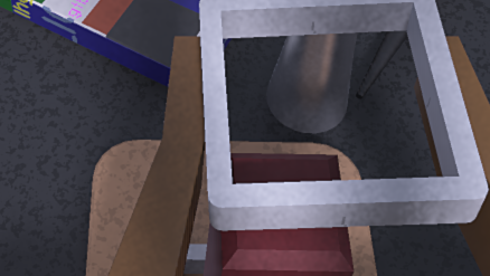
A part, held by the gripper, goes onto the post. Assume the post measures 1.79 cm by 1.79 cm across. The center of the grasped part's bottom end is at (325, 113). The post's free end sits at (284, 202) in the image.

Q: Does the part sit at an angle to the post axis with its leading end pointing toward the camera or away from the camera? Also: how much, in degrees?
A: 1.5° away
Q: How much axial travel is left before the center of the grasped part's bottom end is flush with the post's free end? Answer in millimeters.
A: 3.6 mm
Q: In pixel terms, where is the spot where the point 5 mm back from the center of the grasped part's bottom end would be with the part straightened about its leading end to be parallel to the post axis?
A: (331, 94)
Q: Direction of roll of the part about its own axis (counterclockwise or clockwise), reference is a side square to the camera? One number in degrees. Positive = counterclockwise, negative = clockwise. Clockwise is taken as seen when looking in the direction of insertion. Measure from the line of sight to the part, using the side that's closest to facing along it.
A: 14.5
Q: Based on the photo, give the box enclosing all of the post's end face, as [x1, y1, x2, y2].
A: [233, 158, 340, 251]
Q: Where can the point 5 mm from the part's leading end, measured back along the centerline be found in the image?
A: (328, 94)
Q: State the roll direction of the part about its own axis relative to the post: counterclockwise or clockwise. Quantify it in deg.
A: 1.0° counterclockwise
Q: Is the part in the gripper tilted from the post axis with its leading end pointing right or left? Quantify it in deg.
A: 4.2° right
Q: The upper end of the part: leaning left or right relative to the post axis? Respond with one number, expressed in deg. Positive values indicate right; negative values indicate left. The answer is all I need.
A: -4.2
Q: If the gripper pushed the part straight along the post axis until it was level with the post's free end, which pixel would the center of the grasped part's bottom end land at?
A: (321, 126)
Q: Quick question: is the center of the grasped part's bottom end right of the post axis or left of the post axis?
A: Right
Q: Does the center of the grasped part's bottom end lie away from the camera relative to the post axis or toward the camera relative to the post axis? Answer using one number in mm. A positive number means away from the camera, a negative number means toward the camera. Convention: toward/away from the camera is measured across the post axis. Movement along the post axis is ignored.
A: 14.2
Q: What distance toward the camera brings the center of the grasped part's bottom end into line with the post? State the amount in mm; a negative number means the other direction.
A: 14.2
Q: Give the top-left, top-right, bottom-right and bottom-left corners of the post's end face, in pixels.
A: (233, 158), (327, 159), (340, 251), (237, 249)
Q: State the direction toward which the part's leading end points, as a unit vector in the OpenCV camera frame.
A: [0.07, 0.66, 0.75]
